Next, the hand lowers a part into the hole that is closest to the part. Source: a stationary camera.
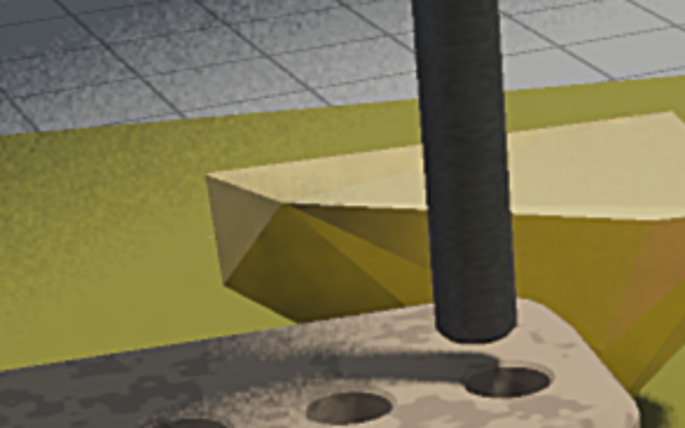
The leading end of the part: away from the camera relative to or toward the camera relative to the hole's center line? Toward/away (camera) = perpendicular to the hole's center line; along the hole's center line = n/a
away
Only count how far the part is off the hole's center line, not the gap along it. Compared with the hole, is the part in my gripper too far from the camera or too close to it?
It's too far from the camera.
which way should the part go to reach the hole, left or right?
right
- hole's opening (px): (507, 379)
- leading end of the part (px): (477, 332)
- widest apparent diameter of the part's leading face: 66 px
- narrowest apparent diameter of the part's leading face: 25 px
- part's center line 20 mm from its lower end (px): (459, 75)
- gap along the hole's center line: 2.8 mm
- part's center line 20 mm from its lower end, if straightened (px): (459, 75)
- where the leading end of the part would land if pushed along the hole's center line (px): (479, 367)
